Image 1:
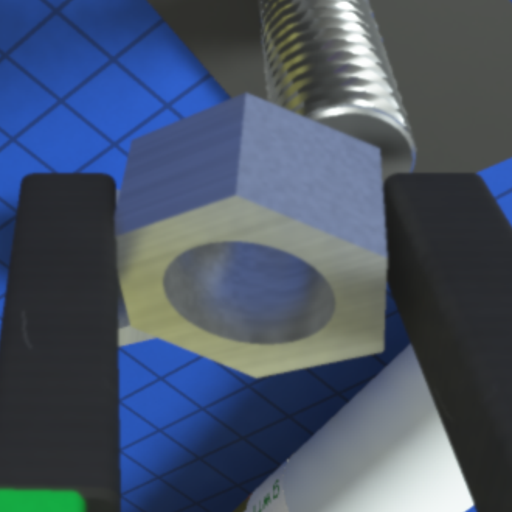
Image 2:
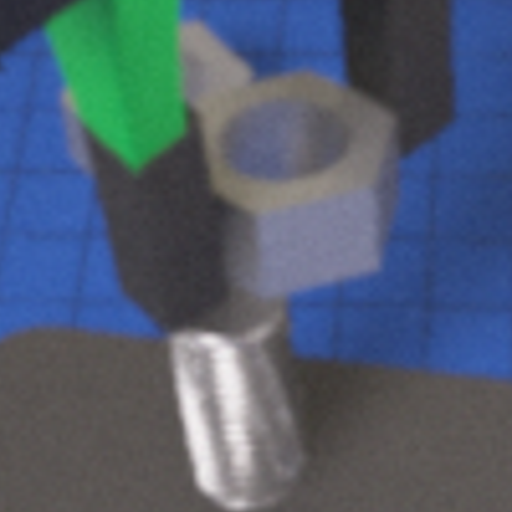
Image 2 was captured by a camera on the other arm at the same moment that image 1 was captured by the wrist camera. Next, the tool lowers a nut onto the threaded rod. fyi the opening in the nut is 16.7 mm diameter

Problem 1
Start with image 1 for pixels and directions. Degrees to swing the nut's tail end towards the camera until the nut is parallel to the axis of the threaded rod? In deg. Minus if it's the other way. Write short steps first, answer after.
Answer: Leading end at (255, 189)
10 mm back along its center line: (249, 265)
If it were straight, that would be at (261, 258)
The difference has a component of 6.4 px further from the camera
At about 7.06 px/mm, that's 6.4 / 7.06 = 0.9 mm
Its tail end leans asin(0.9 / 10) = 5° that way, so its leading end points nearer to the camera
Answer: 5
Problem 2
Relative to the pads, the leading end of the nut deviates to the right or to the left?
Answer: right
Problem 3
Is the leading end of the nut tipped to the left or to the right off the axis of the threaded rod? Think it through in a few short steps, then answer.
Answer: Leading end at (255, 189)
10 mm back along its center line: (249, 265)
If it were straight, that would be at (261, 258)
The difference has a component of 12.9 px to the left
At about 10.02 px/mm, that's 12.9 / 10.02 = 1.3 mm
Its tail end leans asin(1.3 / 10) = 7° that way, so its leading end points to the right
Answer: right
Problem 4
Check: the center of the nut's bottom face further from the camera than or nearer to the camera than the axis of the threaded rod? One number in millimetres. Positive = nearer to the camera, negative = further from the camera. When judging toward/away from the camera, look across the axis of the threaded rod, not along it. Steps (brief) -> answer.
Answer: Image 1: leading end at (255, 189), threaded rod at (345, 162)
Image 2: leading end at (290, 224), threaded rod at (226, 295)
Let g be the gap along the axis, d the offset away from image 1's camera, and s the offset to the right in image 1
s ≈ -10.2 mm
In image 1 it looks 1.3 mm out along the axis: 0.67 g + 0.74 d + 0.05 s = 1.3
In image 2 it looks 9.1 mm across the axis (right is positive): -0.72 d - 0.7 s = 9.1
Solving: g = 5.7 mm, d = -2.7 mm
Answer: 2.7
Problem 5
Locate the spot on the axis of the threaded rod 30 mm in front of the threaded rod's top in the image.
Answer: (396, 398)
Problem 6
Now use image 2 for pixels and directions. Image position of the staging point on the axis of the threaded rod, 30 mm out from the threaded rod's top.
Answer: (205, 133)
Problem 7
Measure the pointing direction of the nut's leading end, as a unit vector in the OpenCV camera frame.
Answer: [0.03, 0.74, 0.68]
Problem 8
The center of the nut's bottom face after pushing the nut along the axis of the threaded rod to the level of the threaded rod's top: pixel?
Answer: (293, 254)
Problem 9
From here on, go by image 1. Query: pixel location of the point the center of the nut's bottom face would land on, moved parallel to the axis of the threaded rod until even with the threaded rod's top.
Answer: (252, 153)
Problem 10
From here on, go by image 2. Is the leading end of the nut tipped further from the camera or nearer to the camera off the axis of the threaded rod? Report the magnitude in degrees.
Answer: 9° nearer
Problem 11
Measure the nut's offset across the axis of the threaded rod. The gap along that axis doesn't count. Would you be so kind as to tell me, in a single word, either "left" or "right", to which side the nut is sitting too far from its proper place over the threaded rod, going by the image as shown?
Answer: right
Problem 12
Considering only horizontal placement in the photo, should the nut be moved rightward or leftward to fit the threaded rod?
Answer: It should be moved leftward.
